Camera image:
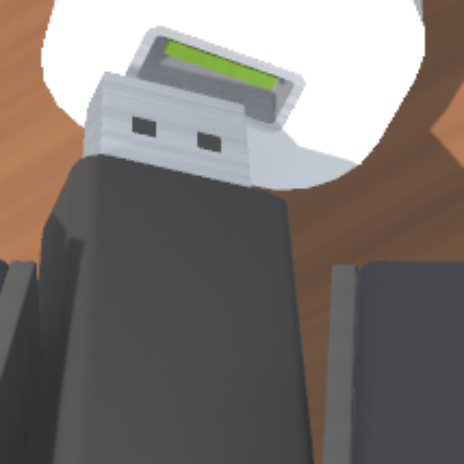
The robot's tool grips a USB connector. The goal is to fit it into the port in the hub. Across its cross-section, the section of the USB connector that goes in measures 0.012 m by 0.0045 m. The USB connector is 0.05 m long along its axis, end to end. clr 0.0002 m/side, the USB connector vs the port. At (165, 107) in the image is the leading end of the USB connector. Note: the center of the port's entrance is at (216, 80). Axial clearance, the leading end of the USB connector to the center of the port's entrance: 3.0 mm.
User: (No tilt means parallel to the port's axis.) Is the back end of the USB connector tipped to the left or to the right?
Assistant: right
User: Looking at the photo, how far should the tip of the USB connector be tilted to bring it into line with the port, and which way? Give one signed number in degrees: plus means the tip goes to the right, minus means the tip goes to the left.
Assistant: 6°
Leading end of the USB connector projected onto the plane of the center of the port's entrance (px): (169, 83)
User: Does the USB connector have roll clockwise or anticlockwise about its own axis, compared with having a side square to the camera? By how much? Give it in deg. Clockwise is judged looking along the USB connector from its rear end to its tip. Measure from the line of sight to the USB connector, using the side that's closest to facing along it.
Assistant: Clockwise, 21°
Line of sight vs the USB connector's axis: 41°
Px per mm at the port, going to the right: 12.2
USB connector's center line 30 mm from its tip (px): (168, 423)
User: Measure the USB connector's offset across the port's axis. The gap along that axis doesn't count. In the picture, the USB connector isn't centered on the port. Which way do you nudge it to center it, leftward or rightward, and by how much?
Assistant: Rightward, 3.7 mm
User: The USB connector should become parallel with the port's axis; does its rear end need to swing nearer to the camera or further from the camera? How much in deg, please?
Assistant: Nearer, 2°
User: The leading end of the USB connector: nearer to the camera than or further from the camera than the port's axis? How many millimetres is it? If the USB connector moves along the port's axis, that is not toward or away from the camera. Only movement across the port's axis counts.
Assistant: Further, 0.8 mm
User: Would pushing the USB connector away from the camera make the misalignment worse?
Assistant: Yes
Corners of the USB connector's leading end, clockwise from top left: (104, 68), (245, 103), (224, 144), (84, 110)
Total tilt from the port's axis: 6°
